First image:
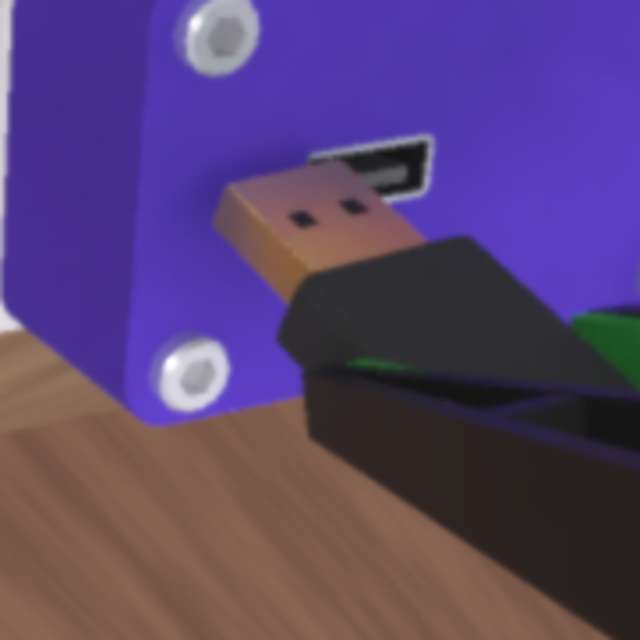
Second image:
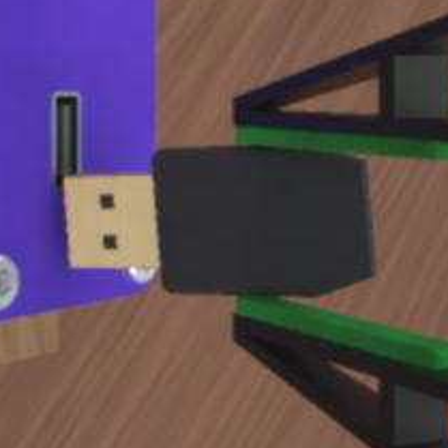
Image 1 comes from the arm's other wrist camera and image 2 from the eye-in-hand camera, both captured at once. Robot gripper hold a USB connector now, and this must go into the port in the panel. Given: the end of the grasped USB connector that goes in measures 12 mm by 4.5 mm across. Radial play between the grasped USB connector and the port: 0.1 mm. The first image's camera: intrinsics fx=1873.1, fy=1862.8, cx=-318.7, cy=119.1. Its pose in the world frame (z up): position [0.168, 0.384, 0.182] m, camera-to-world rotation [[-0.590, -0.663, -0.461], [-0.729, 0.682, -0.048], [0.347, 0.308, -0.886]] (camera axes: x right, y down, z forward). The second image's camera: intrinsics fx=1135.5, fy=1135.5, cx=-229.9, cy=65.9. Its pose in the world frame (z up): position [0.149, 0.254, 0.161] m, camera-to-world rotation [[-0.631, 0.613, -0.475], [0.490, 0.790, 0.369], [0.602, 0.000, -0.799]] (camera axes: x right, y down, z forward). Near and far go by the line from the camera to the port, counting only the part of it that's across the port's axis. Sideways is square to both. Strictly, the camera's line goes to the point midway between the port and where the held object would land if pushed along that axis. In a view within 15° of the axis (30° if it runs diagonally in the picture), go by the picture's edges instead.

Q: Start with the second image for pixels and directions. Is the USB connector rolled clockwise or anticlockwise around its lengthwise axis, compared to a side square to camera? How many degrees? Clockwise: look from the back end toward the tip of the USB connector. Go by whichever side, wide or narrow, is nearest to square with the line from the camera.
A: Anticlockwise, 5°

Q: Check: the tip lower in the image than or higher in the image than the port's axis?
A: Lower

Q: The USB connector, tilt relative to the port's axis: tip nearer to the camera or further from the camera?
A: Nearer

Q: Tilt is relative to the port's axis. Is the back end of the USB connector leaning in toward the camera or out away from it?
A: away

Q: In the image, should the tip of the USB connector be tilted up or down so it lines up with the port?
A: up

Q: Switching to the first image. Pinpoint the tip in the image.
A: x=274, y=190

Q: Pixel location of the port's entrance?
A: x=367, y=174

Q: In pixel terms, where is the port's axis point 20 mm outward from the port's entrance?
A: x=545, y=263

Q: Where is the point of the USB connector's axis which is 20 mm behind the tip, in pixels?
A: x=441, y=355

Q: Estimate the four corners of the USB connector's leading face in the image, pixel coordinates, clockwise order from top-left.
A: x=224, y=182, x=339, y=156, x=322, y=197, x=208, y=224

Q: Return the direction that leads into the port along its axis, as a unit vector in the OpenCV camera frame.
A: [-0.35, -0.31, 0.89]

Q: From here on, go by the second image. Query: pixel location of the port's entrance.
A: x=66, y=141

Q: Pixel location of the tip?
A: x=71, y=220

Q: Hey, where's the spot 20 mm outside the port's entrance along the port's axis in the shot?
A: x=201, y=149

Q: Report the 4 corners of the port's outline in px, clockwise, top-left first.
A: x=55, y=95, x=77, y=95, x=77, y=185, x=55, y=187

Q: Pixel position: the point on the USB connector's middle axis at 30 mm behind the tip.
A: x=318, y=218

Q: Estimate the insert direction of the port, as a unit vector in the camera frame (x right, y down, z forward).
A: [-0.60, 0.00, 0.80]

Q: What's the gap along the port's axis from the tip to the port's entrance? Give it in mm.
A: 1 mm

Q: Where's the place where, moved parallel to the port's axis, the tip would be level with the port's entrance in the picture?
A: x=63, y=219

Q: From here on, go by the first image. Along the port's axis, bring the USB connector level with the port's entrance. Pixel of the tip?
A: x=264, y=185
